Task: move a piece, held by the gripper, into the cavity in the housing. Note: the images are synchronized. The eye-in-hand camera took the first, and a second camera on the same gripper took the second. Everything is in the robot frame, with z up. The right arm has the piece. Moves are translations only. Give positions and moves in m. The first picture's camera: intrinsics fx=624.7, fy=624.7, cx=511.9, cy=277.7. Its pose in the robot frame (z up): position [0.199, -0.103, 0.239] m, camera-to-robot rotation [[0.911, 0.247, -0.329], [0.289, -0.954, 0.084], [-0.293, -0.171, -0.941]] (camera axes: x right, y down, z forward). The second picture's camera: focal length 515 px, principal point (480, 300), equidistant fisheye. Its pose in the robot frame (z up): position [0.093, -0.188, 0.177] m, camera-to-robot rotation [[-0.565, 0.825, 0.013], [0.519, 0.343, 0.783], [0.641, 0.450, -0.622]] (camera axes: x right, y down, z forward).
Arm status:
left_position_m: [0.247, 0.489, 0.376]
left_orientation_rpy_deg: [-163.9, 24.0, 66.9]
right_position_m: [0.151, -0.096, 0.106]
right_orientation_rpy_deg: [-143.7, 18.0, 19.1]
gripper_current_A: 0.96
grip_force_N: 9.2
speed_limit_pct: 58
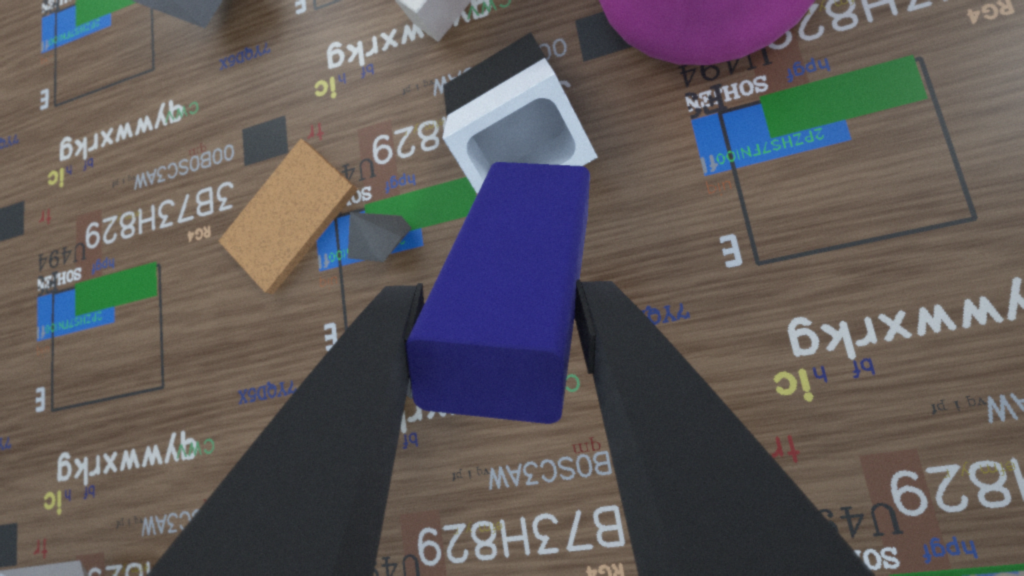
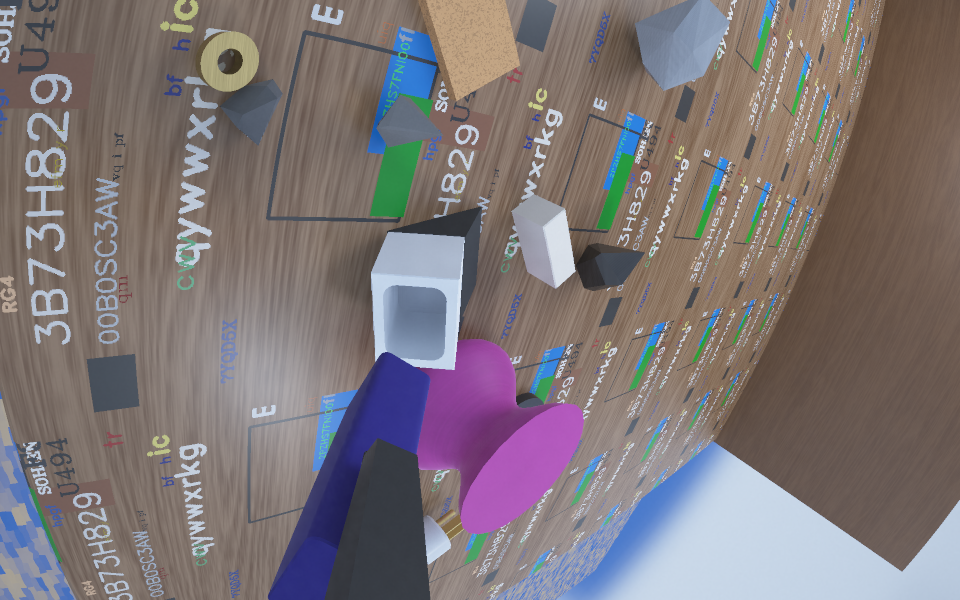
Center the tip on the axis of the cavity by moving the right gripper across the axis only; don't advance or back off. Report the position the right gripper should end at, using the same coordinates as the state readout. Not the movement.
[0.148, -0.095, 0.109]

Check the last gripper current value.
0.96 A

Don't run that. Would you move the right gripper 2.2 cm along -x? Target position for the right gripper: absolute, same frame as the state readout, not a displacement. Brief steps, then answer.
Now at [0.151, -0.096, 0.106]
Move by [-0.022, 0.000, 0.000]
x: 0.151 - 0.022 = 0.129
y: -0.096 + 0.000 = -0.096
z: 0.106 + 0.000 = 0.106
Final answer: [0.129, -0.096, 0.106]
